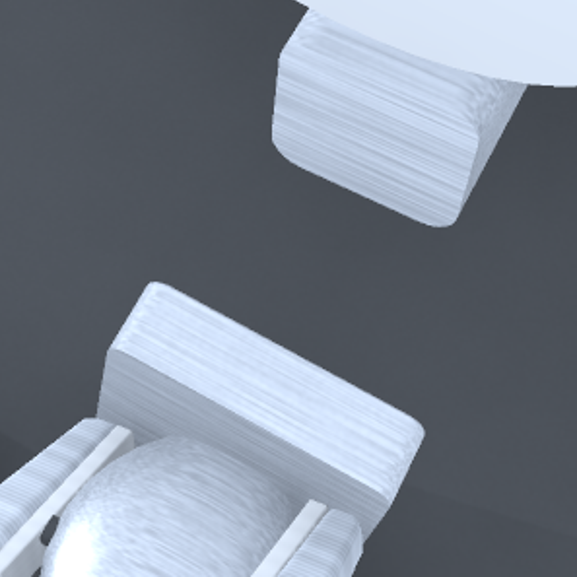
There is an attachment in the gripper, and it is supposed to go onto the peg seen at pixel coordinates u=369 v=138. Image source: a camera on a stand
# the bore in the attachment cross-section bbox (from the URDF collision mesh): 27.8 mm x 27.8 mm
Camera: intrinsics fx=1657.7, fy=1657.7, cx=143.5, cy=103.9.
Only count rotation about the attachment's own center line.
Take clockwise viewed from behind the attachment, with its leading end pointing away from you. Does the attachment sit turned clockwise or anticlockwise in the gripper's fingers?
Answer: clockwise
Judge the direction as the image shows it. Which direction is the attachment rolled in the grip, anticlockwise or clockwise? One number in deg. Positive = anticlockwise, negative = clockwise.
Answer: -24.4
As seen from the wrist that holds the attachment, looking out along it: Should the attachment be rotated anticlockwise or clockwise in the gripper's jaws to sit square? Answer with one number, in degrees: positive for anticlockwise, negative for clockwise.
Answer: 24.4
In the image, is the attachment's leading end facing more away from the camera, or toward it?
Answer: away
